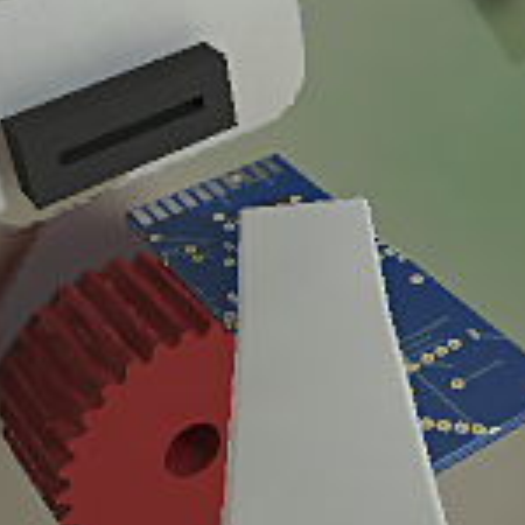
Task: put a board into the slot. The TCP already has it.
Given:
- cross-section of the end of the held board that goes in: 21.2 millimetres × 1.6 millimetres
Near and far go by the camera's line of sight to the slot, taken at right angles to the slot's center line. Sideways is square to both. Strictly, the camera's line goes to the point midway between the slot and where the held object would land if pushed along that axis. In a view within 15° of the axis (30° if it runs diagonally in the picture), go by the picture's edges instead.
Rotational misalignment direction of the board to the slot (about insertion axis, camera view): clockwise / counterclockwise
clockwise
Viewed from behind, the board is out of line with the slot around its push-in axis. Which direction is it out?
Clockwise
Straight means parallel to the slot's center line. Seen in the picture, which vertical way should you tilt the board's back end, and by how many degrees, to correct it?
Up, 2°
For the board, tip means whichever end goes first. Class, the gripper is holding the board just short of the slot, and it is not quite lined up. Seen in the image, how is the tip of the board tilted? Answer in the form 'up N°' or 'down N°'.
up 2°
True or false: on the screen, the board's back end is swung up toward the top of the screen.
False
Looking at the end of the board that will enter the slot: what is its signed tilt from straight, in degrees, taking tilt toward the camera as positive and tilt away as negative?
3°
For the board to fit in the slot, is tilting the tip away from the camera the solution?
Yes
